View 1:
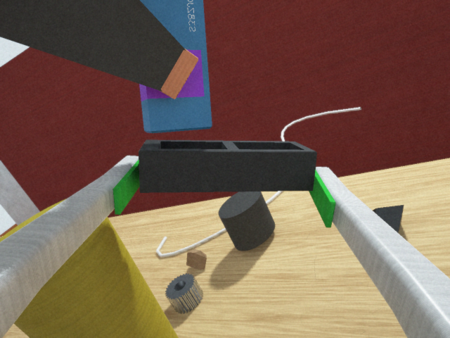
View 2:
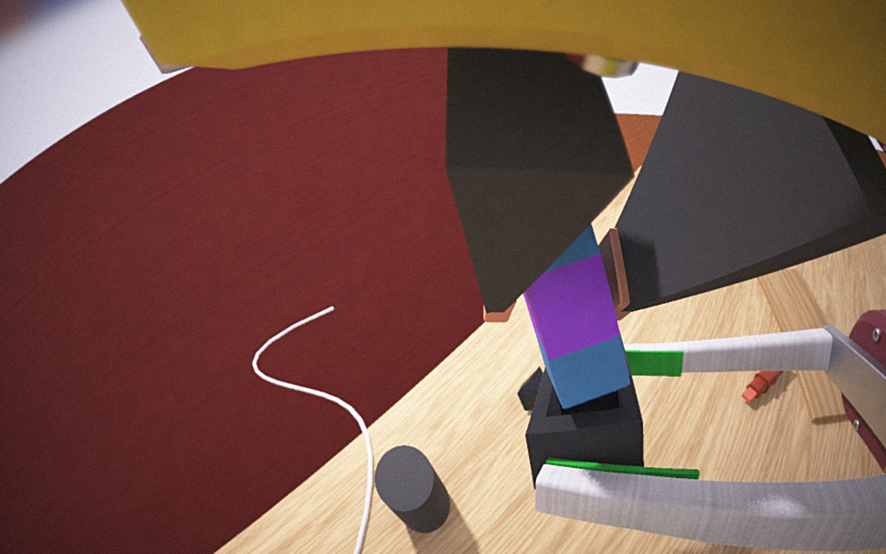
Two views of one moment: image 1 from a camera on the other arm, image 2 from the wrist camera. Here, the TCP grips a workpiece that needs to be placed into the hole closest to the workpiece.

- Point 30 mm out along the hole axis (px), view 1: (193, 81)
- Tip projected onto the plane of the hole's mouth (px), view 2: (586, 398)
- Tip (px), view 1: (177, 130)
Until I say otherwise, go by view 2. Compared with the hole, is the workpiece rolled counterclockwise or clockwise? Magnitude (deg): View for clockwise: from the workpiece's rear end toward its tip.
14.9 degrees counterclockwise
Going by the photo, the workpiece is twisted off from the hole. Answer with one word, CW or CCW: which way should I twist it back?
CW
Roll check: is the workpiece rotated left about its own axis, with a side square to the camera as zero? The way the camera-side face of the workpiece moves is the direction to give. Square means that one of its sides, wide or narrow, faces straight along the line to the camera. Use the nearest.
No
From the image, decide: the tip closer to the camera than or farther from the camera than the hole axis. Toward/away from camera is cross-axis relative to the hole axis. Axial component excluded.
Closer
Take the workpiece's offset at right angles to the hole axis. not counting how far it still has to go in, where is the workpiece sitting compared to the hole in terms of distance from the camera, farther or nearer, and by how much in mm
nearer, 7.1 mm
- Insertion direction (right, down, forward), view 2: [0.22, 0.97, 0.09]
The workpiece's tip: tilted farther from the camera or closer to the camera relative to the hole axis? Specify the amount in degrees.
4.6 degrees farther
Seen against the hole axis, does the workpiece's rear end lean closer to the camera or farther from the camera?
Closer
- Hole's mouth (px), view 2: (584, 388)
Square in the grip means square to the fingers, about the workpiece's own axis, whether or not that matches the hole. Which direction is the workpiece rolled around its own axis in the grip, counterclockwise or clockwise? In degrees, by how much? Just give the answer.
2.8 degrees clockwise
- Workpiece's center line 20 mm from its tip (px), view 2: (566, 312)
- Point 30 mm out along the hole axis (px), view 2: (570, 293)
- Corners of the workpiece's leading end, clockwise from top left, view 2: (548, 368), (596, 351), (626, 386), (566, 408)
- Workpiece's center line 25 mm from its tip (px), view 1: (172, 76)
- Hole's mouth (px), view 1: (192, 145)
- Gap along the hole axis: 6.9 mm
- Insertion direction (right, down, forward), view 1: [-0.03, 0.97, 0.24]
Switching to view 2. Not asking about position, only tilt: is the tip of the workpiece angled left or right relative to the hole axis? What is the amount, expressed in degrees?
5.7 degrees right
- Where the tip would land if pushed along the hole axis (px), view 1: (177, 145)
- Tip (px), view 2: (583, 376)
